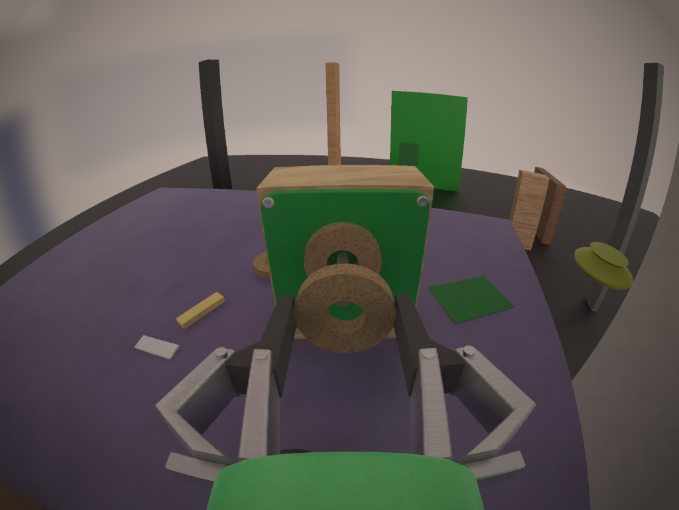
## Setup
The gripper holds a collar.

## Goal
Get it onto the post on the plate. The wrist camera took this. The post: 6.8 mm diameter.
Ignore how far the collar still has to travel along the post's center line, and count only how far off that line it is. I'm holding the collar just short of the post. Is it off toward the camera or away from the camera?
It's off toward the camera.
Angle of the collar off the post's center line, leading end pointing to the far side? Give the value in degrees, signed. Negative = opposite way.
4
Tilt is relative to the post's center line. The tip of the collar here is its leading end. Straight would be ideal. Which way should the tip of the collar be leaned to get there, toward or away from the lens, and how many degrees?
Toward the lens, 4°
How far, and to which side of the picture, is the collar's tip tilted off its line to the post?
2° to the right
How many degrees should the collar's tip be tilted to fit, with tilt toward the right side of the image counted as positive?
-2°
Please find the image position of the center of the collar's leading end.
(345, 305)
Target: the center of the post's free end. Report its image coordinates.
(342, 301)
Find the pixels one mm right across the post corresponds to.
2.0
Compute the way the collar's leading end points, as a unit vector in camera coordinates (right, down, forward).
[0.04, -0.46, 0.89]
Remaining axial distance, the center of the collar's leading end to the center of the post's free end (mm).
4.2 mm
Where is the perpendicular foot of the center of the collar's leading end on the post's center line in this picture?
(342, 307)
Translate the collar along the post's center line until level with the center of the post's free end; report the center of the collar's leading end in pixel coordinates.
(345, 299)
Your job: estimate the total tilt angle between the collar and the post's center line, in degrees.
4°
